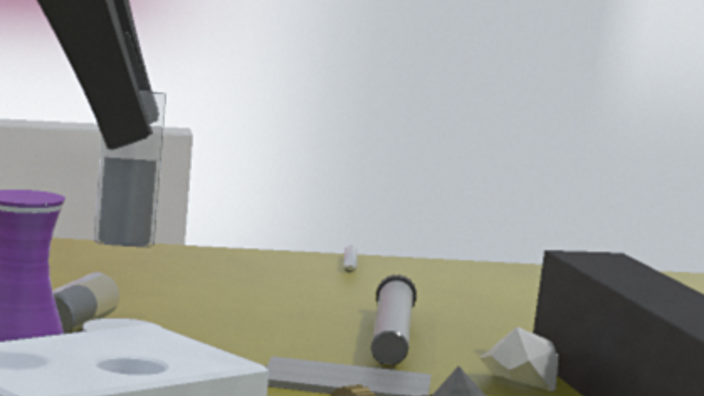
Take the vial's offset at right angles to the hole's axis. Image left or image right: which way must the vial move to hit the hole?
Image right
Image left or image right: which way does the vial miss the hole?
Image left
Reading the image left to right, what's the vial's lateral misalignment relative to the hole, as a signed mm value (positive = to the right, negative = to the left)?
-5.7 mm
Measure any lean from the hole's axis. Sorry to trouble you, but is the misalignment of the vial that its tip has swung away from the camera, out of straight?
No
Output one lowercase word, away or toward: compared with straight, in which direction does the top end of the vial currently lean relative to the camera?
away
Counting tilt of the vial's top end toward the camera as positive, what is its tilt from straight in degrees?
-8°
